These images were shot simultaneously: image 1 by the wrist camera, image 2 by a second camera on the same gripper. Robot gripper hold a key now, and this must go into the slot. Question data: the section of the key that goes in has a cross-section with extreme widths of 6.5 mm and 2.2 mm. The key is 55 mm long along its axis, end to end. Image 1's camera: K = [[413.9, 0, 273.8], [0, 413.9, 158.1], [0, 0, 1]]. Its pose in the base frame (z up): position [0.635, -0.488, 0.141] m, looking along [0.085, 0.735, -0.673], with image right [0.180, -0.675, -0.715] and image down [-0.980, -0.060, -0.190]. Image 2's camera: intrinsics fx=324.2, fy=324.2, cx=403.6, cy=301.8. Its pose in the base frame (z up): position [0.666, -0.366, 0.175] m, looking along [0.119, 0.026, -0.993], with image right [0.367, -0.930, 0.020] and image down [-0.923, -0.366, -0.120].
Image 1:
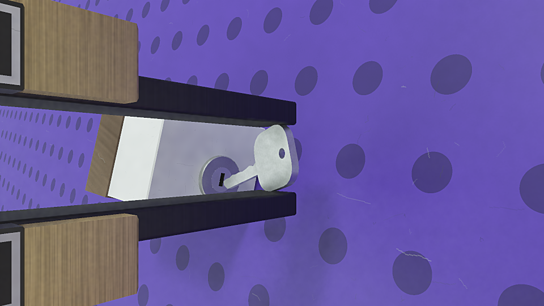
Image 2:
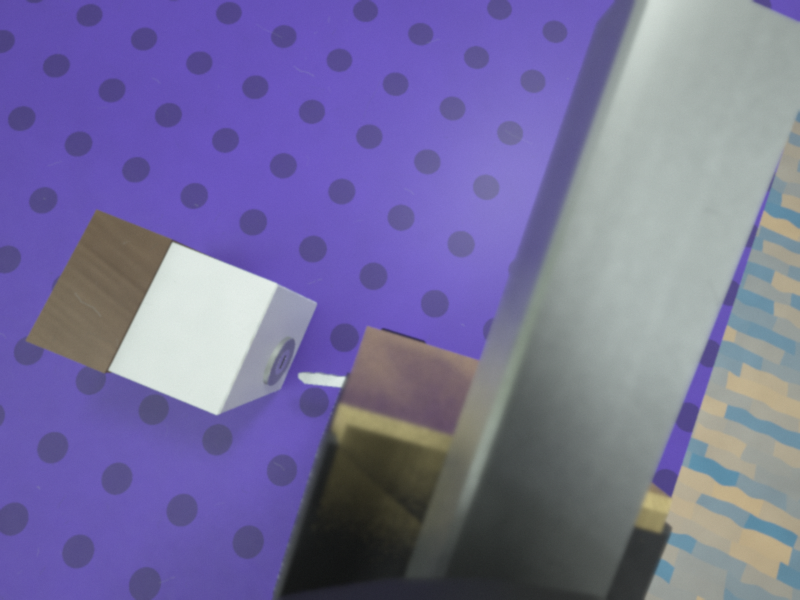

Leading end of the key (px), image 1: (225, 183)
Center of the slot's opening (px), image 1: (221, 179)
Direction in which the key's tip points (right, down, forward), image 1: [-0.54, 0.27, 0.80]
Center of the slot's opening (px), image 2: (282, 362)
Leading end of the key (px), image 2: (299, 375)
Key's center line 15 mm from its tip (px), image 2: (330, 378)
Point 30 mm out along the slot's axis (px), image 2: (341, 385)
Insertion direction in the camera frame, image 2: [-0.93, -0.37, 0.03]
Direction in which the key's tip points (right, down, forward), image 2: [-0.98, -0.05, 0.19]
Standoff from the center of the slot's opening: 11 mm
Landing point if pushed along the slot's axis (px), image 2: (277, 365)
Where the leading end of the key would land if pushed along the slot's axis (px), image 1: (212, 181)

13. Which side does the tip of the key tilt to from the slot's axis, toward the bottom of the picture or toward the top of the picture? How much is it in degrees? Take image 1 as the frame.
17.3° down

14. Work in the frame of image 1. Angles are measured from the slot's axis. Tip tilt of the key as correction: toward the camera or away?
As correction, the tip should be tilted 12.2° toward the camera.

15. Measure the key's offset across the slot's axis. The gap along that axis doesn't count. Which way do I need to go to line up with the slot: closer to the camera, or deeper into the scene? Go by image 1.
Deeper into the scene.

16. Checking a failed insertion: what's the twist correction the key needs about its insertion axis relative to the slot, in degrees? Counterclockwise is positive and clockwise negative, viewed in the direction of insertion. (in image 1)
-11.5°

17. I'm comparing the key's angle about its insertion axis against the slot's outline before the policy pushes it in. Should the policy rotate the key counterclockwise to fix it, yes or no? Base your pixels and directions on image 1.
No.
